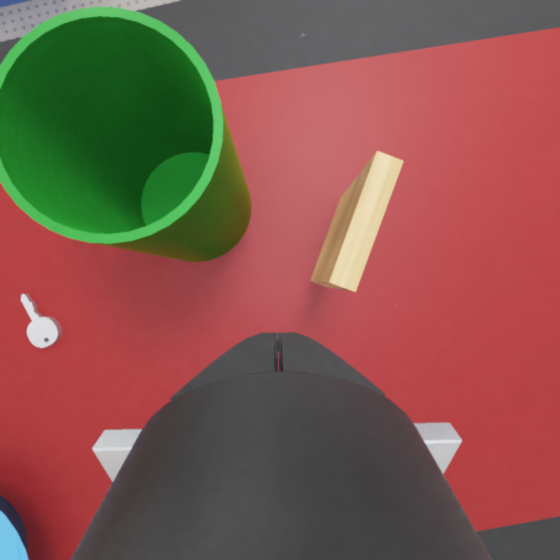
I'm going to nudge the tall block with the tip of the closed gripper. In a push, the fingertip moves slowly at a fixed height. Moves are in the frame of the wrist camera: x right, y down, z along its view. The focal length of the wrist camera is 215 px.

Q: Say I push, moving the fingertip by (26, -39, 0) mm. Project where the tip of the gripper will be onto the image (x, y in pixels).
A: (326, 273)

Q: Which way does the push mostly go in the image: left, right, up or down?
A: up

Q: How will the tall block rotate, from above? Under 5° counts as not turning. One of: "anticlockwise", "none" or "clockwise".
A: none

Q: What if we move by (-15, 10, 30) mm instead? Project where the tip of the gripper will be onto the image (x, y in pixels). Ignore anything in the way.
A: (256, 346)

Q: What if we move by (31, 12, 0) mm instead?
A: (334, 366)

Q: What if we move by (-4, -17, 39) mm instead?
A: (272, 305)

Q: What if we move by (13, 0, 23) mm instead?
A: (297, 334)

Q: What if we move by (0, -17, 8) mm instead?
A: (278, 311)
